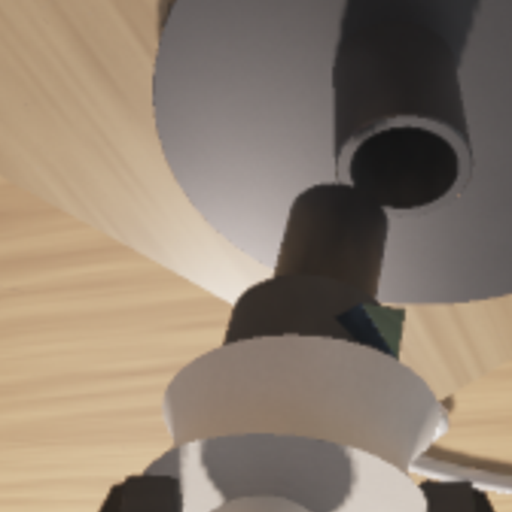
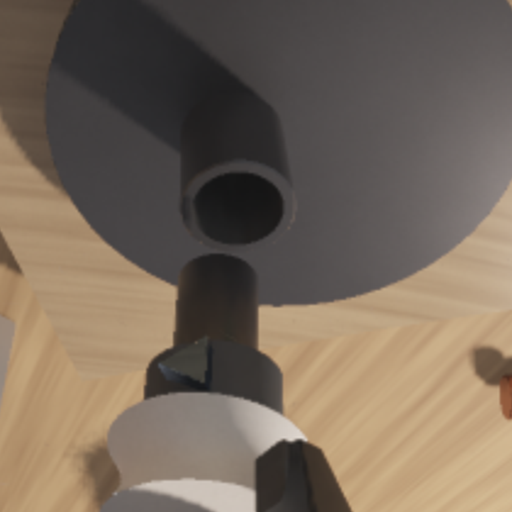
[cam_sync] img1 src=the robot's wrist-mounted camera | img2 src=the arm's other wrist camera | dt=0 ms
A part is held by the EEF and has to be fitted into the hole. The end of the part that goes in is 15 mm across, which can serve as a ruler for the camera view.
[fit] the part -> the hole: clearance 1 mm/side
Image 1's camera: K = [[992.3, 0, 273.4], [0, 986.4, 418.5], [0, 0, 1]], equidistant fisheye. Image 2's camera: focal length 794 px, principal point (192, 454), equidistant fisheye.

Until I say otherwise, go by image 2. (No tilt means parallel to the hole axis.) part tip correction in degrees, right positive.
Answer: -4
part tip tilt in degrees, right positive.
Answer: 4
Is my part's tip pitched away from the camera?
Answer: No.
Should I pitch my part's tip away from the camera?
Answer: Yes.
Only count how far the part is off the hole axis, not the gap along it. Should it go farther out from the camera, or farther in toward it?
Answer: Farther in toward the camera, 9.4 mm.
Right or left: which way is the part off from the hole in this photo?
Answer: It's off to the left.
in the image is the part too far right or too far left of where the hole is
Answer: too far left
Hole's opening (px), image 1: (404, 169)
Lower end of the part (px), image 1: (339, 216)
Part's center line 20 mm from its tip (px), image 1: (317, 318)
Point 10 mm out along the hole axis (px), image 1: (408, 212)
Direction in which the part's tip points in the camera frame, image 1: [0.19, -0.83, 0.52]
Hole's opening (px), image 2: (238, 209)
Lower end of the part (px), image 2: (218, 278)
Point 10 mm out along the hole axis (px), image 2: (240, 243)
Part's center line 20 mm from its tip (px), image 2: (214, 369)
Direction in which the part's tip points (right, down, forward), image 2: [0.05, -0.89, 0.45]
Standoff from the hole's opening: 8.5 mm
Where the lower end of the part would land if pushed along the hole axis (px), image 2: (217, 249)
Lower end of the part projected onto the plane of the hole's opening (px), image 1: (338, 179)
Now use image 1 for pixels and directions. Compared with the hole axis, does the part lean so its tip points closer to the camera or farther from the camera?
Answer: Closer
